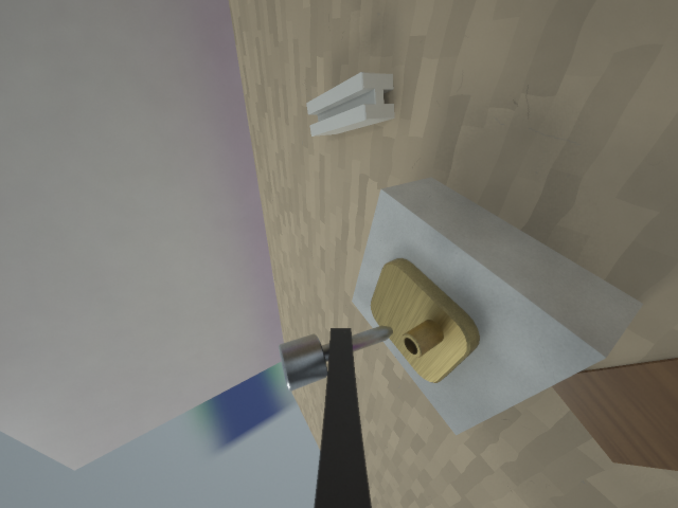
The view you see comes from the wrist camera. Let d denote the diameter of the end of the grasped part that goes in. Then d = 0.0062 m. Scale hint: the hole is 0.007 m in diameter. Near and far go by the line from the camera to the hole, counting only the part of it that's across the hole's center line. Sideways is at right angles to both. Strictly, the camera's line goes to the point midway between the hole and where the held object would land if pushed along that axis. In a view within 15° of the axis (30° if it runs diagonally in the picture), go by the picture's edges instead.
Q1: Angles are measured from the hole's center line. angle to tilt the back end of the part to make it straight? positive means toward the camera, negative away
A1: +4°
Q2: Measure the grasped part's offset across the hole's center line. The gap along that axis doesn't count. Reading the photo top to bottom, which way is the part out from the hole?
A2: Toward the top
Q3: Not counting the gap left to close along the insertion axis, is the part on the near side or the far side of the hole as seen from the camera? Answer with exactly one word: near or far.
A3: far
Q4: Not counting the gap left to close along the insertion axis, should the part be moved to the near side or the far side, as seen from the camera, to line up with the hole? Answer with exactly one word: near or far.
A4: near
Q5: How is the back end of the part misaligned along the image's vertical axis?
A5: Tilted up
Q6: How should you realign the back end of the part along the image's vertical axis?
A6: Tilt it down
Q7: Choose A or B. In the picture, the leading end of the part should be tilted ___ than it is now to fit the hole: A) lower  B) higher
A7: B
